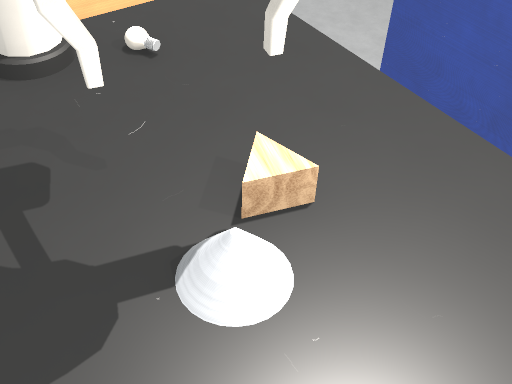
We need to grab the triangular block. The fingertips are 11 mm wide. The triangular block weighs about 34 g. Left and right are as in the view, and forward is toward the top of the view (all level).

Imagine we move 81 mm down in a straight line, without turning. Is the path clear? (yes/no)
yes
